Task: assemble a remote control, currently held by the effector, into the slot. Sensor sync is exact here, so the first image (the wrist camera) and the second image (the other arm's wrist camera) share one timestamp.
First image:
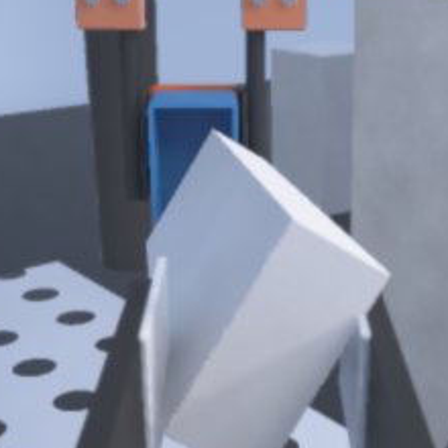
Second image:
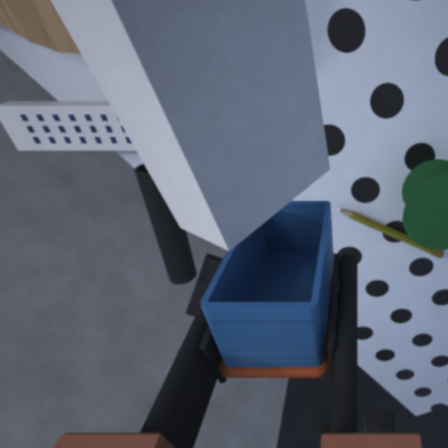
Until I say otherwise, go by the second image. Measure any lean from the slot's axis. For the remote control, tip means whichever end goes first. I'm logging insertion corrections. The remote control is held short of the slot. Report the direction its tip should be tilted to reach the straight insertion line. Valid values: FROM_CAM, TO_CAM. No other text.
TO_CAM
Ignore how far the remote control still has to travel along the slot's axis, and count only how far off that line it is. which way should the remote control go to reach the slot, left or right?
right
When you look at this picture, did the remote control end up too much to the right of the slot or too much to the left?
left
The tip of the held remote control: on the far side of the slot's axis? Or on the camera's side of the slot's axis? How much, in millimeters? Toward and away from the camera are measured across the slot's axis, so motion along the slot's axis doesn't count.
3.4 mm to the far side
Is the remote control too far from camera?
Yes
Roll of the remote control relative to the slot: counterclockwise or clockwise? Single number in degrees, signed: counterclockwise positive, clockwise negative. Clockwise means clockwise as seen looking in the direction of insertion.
-32
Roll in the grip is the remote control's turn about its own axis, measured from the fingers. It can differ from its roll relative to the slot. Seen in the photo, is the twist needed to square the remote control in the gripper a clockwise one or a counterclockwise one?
It's a counterclockwise twist.
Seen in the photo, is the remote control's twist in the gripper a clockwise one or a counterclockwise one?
It's a clockwise twist.
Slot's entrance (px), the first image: (195, 181)
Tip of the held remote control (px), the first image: (205, 201)
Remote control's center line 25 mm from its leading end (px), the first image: (212, 217)
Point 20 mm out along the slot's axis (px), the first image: (194, 199)
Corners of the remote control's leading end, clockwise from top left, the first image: (212, 129), (264, 160), (198, 271), (146, 242)
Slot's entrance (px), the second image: (278, 242)
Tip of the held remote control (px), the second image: (262, 196)
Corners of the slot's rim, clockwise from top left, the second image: (257, 203), (326, 203), (311, 301), (207, 302)
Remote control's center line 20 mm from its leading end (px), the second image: (236, 115)
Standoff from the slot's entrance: 12.1 mm
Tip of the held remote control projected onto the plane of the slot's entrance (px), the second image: (270, 236)
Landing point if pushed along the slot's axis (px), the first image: (205, 190)
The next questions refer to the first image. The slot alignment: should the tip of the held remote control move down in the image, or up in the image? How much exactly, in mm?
2.7 mm up
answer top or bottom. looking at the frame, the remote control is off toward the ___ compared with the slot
bottom
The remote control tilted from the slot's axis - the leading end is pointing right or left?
Left
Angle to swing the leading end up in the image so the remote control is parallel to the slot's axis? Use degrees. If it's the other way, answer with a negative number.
5
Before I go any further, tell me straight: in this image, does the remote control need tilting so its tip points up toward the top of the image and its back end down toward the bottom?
Yes
